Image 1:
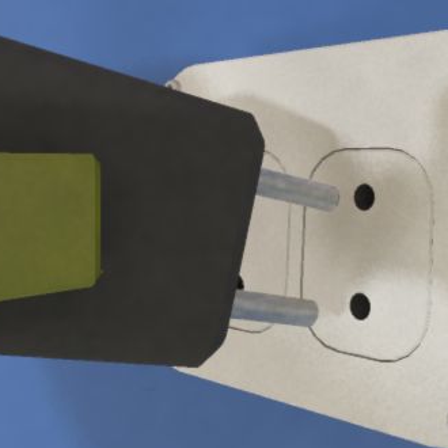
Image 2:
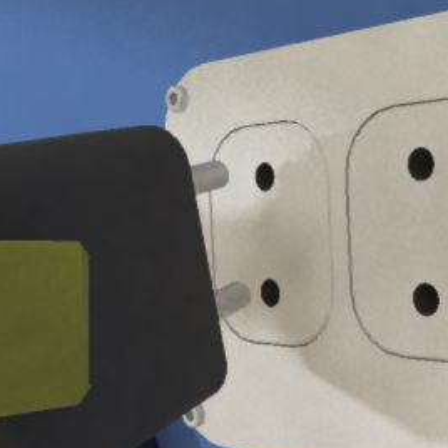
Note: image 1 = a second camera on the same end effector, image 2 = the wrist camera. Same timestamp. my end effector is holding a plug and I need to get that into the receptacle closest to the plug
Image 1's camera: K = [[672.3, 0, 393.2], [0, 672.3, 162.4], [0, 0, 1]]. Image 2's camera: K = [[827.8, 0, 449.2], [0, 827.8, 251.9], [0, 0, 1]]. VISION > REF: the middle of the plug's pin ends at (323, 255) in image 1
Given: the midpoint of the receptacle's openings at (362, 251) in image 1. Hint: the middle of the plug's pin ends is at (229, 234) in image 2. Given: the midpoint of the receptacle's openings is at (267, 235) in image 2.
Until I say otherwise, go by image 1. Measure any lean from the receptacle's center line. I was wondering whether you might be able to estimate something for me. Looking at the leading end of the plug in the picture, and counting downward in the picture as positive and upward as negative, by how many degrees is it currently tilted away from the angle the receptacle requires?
+12.5°

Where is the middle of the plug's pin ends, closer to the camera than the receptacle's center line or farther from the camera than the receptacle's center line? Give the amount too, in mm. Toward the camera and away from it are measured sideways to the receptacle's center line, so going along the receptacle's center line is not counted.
farther, 1.2 mm

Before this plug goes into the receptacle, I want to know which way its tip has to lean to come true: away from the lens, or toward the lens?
Away from the lens

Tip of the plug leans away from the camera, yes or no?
No
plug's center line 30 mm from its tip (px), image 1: (142, 222)
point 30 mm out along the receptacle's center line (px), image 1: (225, 261)
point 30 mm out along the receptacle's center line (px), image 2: (95, 245)
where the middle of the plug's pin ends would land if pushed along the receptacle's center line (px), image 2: (272, 232)
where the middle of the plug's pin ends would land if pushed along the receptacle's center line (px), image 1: (356, 253)

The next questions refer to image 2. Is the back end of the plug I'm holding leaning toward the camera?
Yes.

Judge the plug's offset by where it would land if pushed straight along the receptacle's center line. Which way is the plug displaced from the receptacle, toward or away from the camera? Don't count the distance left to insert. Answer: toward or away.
toward

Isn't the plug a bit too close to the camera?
Yes

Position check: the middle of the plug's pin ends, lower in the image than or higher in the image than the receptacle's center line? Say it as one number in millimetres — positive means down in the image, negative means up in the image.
-0.4
